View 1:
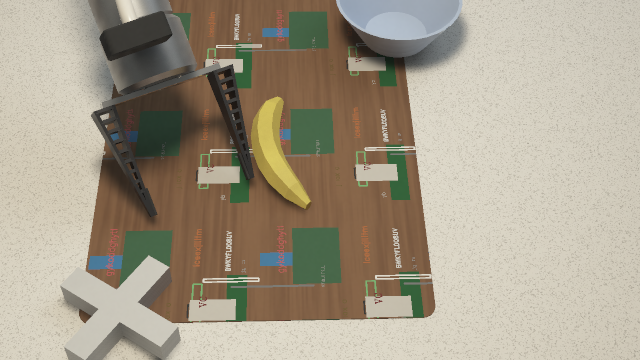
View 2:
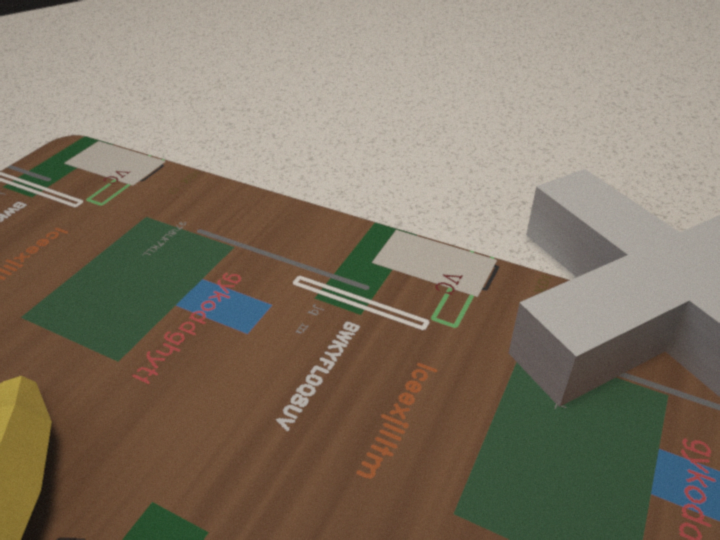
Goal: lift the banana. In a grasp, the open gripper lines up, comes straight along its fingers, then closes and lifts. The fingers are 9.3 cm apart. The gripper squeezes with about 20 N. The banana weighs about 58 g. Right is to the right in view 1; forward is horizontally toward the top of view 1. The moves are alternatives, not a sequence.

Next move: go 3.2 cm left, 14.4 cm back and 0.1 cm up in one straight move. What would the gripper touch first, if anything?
The cross-shaped plastic part

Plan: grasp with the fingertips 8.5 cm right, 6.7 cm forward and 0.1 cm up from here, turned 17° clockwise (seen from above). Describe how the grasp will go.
It's held firmly, and lifts cleanly.

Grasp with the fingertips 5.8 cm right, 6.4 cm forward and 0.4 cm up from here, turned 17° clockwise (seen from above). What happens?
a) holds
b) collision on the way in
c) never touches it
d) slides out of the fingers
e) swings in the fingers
a

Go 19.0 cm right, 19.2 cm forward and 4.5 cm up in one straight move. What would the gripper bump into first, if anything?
The banana

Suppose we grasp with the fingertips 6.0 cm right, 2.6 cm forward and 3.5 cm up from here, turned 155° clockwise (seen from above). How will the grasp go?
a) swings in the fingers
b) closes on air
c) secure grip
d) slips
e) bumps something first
b

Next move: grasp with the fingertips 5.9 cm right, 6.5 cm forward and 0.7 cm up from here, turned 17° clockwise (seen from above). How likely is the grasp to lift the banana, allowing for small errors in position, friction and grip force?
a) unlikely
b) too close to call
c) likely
b
